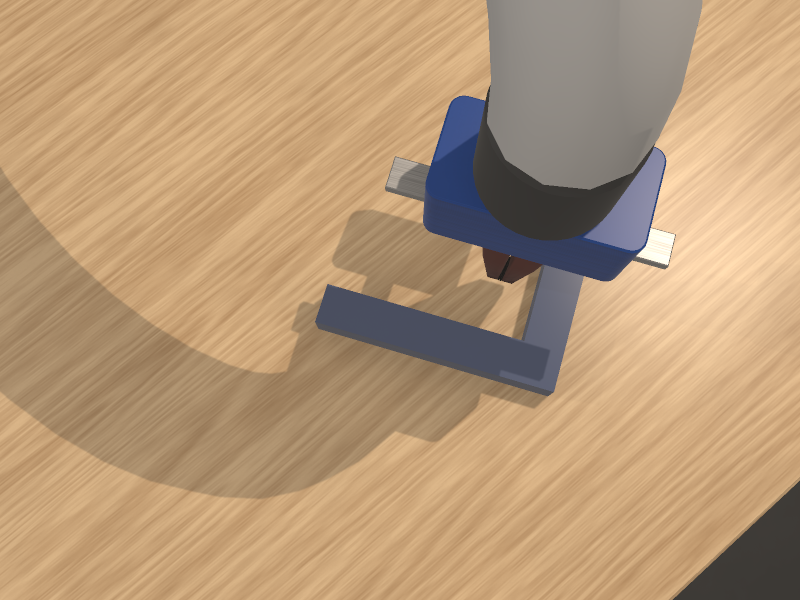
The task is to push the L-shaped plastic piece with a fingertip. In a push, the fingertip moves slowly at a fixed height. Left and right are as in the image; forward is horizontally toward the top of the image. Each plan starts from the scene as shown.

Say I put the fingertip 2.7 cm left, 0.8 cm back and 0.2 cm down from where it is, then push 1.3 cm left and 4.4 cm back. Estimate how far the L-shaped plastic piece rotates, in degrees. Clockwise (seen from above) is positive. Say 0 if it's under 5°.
-12

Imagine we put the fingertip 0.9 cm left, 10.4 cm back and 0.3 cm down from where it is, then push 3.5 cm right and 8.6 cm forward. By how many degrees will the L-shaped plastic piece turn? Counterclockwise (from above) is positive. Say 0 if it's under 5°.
28

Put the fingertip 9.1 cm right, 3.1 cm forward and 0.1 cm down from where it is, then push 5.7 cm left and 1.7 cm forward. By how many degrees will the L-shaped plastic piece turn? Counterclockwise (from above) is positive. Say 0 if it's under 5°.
18

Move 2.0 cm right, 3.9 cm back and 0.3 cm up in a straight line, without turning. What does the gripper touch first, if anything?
The L-shaped plastic piece

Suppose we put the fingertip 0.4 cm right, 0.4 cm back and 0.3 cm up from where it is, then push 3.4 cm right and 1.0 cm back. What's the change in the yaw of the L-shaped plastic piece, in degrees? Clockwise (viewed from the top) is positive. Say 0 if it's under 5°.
8

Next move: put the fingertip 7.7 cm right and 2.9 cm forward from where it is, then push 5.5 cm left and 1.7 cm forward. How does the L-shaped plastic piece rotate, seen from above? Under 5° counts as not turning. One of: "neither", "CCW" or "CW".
CCW

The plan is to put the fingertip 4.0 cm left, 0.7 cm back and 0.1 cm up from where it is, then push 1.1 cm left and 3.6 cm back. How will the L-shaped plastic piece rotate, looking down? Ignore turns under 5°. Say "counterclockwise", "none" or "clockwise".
counterclockwise
